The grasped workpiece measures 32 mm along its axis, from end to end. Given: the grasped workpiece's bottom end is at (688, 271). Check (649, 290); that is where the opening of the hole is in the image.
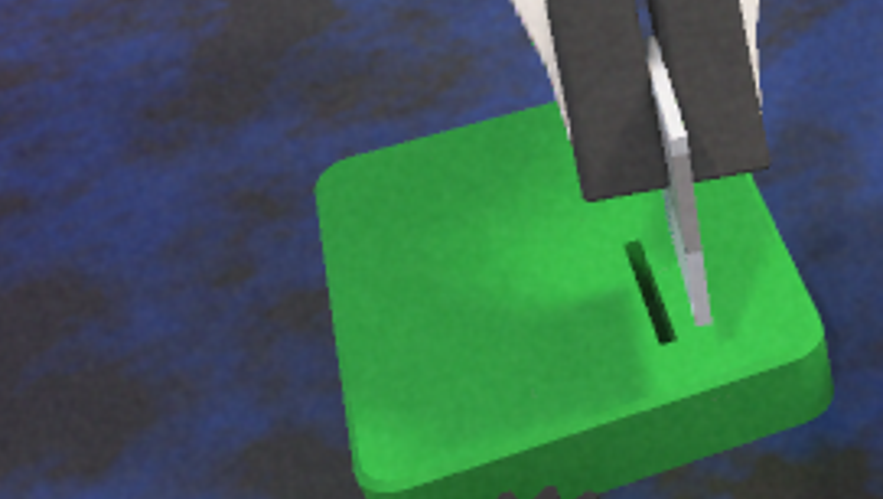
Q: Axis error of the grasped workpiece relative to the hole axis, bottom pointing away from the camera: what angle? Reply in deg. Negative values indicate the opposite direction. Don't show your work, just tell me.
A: 0

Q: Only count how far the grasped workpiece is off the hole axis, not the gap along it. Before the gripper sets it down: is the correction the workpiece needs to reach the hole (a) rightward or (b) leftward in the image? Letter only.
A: b

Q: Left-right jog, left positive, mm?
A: 6 mm

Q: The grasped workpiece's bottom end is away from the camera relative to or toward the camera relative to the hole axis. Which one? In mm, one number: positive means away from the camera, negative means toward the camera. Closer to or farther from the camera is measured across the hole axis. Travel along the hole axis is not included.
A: -10

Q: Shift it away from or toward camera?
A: Away

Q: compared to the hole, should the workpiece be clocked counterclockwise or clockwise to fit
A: counterclockwise

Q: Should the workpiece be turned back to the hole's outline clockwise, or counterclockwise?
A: counterclockwise

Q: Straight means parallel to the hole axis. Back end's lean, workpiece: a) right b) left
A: a

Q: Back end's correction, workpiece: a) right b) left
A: b

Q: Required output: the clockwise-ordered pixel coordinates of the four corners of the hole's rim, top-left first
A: (623, 243), (639, 238), (677, 340), (659, 345)

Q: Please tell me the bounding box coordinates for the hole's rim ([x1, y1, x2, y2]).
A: [623, 238, 677, 345]

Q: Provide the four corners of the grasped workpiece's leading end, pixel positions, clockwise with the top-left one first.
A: (667, 221), (681, 218), (712, 324), (696, 327)

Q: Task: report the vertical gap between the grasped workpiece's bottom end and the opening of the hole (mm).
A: 10 mm

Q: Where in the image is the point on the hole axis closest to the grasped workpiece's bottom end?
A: (635, 239)

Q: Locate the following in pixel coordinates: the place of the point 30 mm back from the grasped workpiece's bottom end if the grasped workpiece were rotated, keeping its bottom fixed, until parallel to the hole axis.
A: (646, 100)

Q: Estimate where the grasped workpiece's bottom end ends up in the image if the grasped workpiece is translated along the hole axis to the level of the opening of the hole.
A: (701, 322)
